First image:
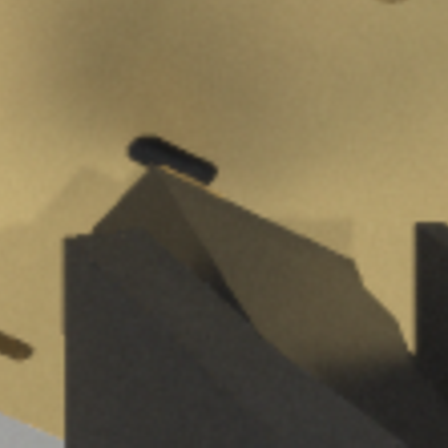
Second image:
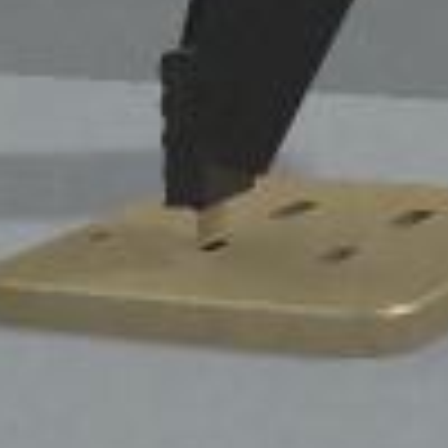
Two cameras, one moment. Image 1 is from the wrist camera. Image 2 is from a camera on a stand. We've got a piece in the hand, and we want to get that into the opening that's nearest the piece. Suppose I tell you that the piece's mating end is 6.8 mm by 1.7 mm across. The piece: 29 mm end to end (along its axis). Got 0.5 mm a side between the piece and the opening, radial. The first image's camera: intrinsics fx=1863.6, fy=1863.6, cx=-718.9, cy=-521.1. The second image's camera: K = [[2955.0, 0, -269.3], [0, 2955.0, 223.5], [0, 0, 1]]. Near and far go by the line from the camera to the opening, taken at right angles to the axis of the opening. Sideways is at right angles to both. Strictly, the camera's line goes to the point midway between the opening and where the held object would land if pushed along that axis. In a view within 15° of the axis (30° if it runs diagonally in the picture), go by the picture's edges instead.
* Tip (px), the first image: x=185, y=187
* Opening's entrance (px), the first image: x=172, y=161
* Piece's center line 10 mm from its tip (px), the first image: x=254, y=295
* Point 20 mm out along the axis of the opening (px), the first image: x=318, y=388
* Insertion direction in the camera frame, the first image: [-0.02, -0.38, 0.92]
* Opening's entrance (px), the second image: x=214, y=245
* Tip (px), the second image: x=211, y=233
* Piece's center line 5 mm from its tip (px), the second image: x=210, y=201
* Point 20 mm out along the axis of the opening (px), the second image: x=211, y=117
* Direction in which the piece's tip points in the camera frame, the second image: [0.06, 0.98, 0.20]
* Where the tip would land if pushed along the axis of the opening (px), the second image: x=211, y=246
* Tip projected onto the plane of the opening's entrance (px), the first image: x=172, y=166
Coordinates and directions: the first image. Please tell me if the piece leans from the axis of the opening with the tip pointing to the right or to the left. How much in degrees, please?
0.2 degrees right
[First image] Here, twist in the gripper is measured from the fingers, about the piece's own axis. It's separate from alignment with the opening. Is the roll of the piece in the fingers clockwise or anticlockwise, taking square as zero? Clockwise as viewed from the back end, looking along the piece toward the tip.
Clockwise
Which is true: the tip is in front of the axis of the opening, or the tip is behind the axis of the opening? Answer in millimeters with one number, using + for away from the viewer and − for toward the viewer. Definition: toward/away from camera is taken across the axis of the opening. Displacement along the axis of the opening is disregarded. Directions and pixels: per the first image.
0.4
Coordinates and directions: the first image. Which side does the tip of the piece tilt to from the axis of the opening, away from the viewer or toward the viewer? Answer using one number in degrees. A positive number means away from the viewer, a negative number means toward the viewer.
-0.2
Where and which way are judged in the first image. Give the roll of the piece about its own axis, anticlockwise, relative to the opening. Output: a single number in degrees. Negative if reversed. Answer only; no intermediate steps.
0.0
